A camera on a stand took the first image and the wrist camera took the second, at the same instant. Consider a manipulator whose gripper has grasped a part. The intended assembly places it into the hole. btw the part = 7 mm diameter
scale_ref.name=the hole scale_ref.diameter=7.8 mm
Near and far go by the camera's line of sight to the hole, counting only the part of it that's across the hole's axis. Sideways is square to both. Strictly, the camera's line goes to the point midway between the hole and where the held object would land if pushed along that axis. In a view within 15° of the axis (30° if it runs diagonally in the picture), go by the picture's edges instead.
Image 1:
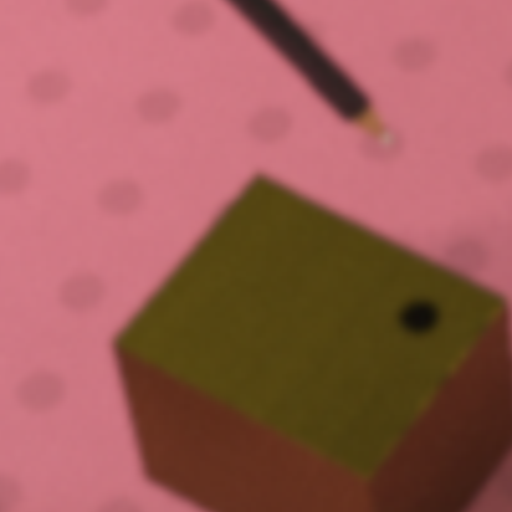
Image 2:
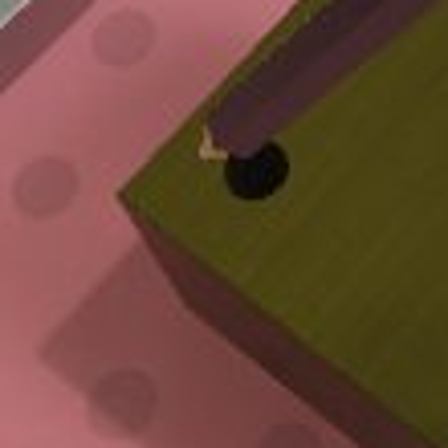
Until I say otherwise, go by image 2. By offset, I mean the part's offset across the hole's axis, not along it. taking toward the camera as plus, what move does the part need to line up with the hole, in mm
-10.9 mm

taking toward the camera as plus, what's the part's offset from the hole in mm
+10.9 mm

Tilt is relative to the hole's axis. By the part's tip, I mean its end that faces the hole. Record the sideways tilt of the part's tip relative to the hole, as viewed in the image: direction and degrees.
Left, 21.8°

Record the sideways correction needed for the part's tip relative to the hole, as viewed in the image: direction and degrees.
Right, 21.8°

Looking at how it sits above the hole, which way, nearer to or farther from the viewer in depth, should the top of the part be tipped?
Away from the viewer
